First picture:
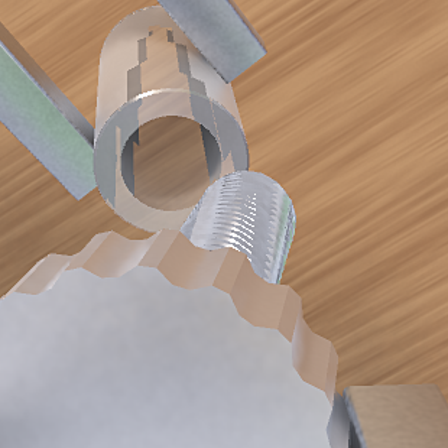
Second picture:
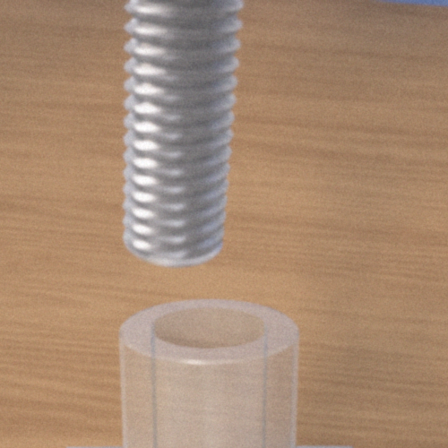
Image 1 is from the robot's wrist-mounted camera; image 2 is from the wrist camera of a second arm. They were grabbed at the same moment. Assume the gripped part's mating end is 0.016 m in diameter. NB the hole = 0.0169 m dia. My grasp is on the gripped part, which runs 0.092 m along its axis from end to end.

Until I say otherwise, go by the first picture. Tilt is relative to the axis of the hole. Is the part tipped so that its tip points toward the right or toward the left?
Its tip points toward the right.

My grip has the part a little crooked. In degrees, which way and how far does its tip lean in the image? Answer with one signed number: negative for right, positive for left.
-10°

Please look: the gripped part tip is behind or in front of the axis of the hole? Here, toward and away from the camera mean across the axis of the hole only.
behind

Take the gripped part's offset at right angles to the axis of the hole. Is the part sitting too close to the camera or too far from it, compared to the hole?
Too far

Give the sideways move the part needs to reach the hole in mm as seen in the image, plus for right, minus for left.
-11 mm

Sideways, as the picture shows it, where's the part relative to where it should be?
Too far right

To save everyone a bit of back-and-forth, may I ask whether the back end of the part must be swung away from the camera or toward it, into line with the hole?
Away

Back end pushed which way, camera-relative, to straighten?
Away from the camera.
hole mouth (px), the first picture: [171, 163]
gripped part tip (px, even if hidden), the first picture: [247, 216]
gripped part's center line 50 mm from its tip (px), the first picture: [200, 318]
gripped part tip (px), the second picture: [173, 244]
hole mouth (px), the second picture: [209, 326]
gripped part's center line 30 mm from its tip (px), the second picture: [182, 53]
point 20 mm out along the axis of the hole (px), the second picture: [208, 190]
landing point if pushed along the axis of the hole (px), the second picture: [174, 300]
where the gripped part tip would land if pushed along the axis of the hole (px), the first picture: [242, 194]

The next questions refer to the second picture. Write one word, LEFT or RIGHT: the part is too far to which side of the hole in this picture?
LEFT

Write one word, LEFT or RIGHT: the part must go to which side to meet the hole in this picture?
RIGHT

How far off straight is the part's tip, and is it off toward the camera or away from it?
14°, away from the camera
